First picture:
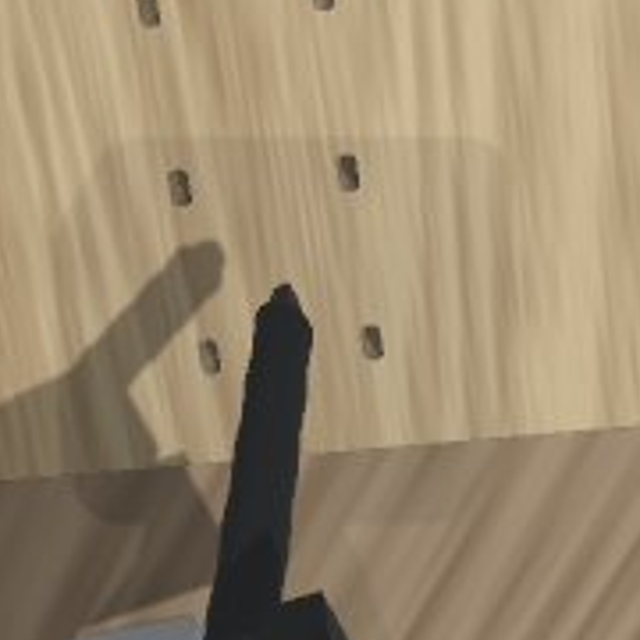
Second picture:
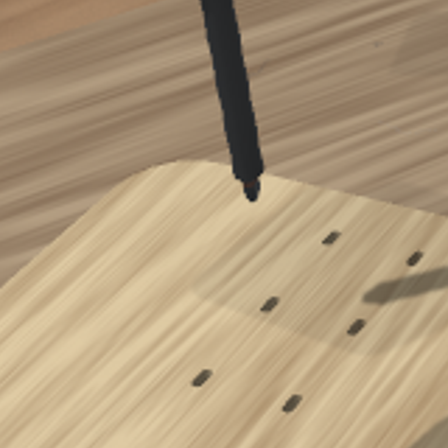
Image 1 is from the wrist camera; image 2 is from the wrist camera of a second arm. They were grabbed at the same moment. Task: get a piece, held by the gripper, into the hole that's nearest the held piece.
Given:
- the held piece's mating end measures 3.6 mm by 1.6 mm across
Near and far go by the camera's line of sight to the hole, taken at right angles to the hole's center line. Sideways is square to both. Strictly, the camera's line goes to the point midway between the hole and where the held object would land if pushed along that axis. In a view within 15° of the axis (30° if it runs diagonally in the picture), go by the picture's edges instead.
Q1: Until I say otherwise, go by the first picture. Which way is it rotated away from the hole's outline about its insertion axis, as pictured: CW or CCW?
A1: CCW

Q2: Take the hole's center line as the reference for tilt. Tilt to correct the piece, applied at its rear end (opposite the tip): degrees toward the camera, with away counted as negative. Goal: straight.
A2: 4.9°

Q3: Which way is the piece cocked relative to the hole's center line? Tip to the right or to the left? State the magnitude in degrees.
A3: Left, 2.7°

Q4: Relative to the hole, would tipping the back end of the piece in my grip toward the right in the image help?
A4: No
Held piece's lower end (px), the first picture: (289, 293)
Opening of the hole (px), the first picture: (347, 172)
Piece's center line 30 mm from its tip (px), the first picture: (249, 580)
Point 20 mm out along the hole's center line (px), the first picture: (327, 286)
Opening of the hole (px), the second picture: (270, 304)
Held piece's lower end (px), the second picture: (254, 198)
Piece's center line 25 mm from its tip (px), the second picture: (224, 43)
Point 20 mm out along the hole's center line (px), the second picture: (243, 202)
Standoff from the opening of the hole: 22 mm
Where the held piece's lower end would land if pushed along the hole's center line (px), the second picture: (282, 311)
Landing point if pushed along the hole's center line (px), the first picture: (316, 168)

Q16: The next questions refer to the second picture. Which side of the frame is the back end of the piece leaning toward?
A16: Right
